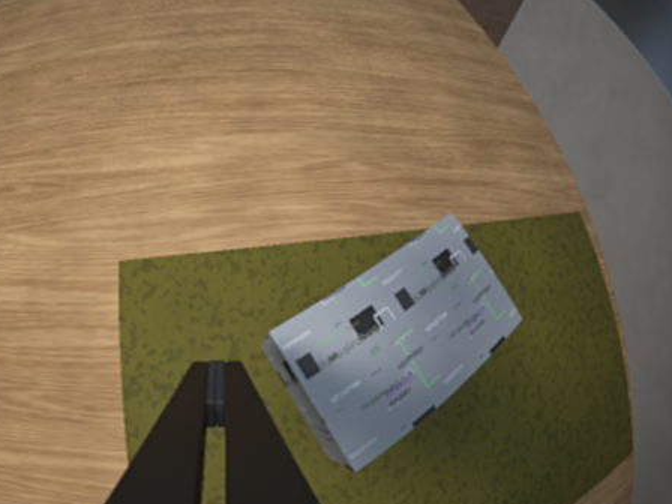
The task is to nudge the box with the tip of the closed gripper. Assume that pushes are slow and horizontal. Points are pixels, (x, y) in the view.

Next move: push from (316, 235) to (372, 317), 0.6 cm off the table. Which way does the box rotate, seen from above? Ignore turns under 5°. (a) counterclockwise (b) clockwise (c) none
c

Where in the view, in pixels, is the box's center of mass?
(399, 336)

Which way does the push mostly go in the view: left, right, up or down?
down
